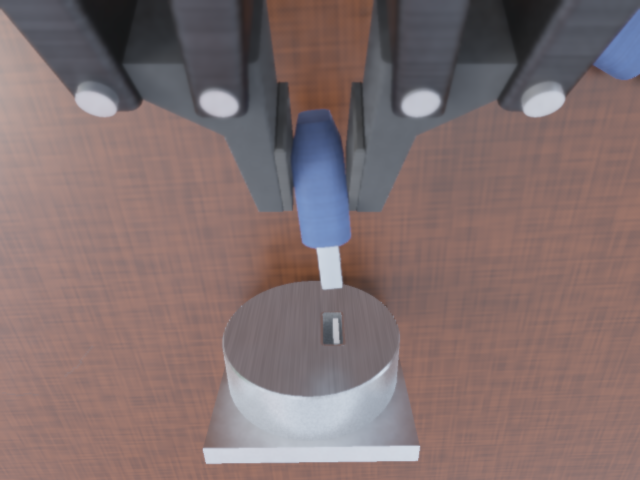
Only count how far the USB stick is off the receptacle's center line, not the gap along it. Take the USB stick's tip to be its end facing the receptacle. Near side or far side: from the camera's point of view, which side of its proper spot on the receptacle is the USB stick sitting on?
Near side

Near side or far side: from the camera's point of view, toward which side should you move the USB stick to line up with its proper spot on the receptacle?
Far side

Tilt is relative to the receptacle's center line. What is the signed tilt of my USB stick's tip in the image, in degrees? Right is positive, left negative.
5°

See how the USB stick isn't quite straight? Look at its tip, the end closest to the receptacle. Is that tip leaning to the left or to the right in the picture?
Right

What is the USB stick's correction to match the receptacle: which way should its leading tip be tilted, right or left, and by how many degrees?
Left, 5 degrees
